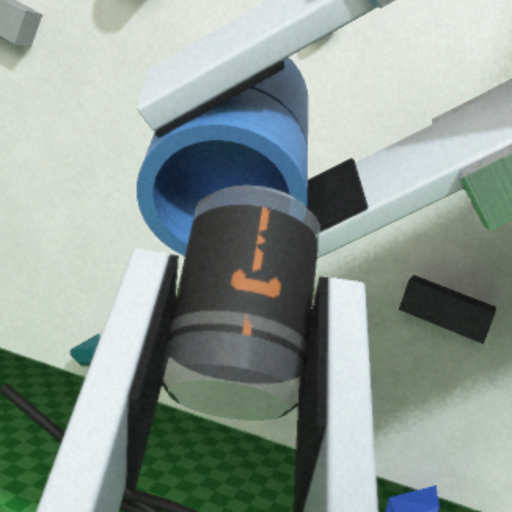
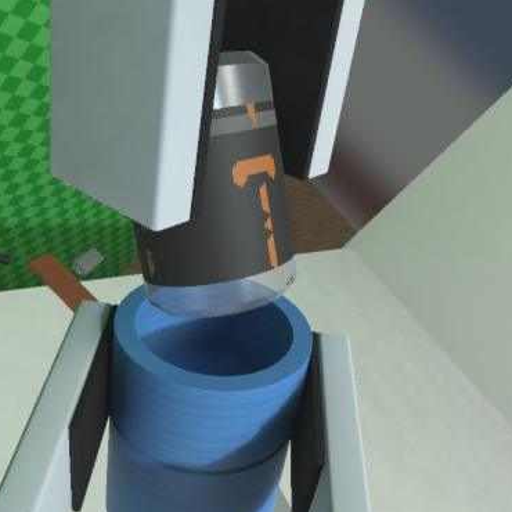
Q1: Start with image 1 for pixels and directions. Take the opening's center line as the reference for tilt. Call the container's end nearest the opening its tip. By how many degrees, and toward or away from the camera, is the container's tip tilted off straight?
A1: 23.1 degrees, toward the camera.
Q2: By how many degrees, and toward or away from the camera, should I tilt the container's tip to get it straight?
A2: 23.1 degrees, away from the camera.
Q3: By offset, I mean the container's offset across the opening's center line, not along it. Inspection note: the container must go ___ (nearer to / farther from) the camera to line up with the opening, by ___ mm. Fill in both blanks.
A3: Farther from, 7.7 mm
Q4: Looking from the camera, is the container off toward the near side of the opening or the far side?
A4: Near side
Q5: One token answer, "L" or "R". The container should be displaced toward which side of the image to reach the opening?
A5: L
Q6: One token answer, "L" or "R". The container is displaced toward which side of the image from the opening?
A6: R
